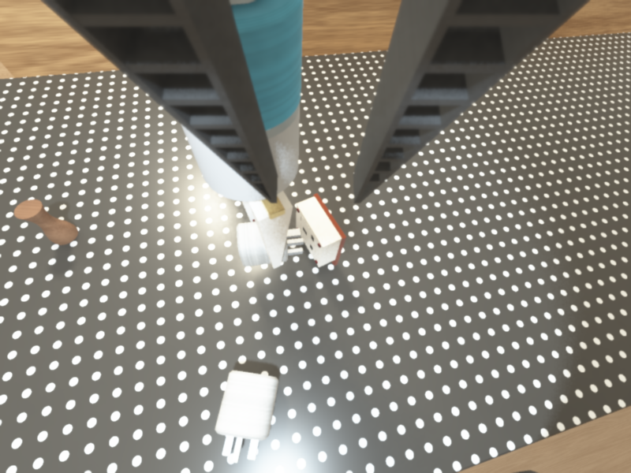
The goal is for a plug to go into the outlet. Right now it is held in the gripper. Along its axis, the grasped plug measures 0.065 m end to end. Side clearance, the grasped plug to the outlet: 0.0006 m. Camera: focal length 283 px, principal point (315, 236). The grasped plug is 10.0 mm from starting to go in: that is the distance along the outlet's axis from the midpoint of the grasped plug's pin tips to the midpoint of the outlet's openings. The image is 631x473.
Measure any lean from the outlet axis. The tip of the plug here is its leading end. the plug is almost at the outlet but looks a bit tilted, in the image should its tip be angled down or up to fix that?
its tip should be angled up.

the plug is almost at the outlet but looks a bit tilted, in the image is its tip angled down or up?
its tip is angled down.

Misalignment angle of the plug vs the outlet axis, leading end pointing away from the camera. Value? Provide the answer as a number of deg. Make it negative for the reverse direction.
-8

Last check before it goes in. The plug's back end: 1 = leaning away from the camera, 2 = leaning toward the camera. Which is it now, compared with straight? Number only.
1

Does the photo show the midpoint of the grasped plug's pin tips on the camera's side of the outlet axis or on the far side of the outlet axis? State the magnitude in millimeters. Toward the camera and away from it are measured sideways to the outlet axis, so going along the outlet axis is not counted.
Can't tell exactly from this view: somewhere between 16.0 mm to the camera's side and 2.0 mm to the far side. I'd look again from closer, or from another side.

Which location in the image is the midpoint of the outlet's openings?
(307, 236)

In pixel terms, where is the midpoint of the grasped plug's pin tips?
(301, 238)

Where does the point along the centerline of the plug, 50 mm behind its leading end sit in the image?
(254, 244)

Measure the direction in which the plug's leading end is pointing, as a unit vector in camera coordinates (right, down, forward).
[0.98, -0.12, 0.15]

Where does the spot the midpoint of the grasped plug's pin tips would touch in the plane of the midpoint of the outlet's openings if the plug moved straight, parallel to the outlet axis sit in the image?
(309, 234)

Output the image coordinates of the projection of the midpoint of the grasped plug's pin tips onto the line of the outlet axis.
(299, 239)
